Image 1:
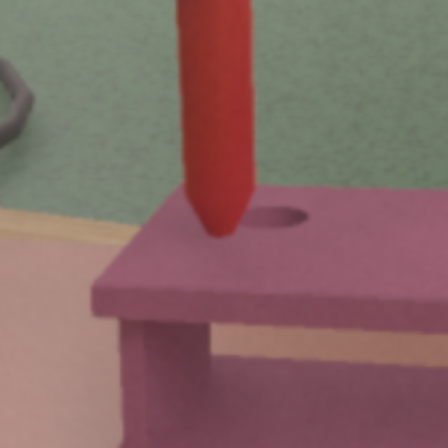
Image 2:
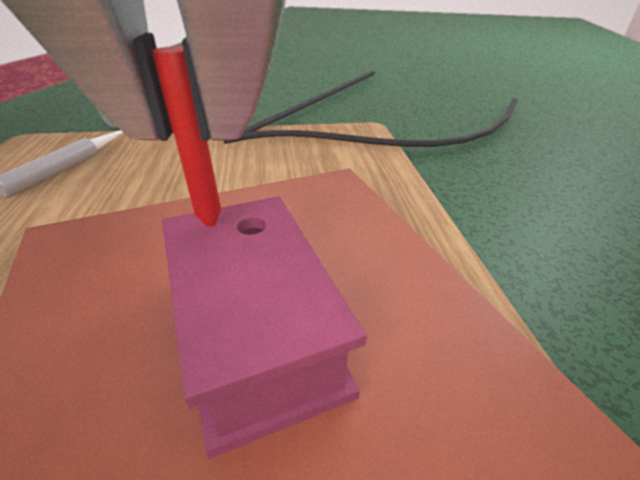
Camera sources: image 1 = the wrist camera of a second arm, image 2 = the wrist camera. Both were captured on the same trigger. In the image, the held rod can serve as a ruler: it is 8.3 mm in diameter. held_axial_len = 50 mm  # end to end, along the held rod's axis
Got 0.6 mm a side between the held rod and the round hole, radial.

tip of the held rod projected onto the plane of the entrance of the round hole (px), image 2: (211, 228)
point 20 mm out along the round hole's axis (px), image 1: (271, 45)
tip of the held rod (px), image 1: (221, 233)
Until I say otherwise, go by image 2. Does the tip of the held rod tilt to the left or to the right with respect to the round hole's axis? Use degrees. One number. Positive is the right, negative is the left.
1
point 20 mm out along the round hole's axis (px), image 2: (244, 169)
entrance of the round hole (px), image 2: (251, 226)
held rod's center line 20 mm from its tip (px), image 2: (197, 166)
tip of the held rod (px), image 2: (210, 224)
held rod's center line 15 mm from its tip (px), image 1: (216, 100)
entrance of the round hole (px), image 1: (270, 217)
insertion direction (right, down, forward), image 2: [-0.01, 0.80, 0.60]
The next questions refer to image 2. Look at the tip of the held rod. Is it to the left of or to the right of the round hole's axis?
left
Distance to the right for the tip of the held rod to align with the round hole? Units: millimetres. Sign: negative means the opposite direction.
12.2
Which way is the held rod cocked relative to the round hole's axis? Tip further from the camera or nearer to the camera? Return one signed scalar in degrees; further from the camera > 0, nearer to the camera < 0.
-1
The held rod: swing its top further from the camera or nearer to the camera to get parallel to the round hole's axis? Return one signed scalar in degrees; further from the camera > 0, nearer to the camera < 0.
-1
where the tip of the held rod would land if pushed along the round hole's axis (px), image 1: (221, 246)
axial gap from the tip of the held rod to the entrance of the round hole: 1.6 mm
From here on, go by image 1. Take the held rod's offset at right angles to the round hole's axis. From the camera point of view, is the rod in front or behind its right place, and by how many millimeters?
In front, 11.0 mm
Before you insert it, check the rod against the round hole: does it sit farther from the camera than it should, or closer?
Closer
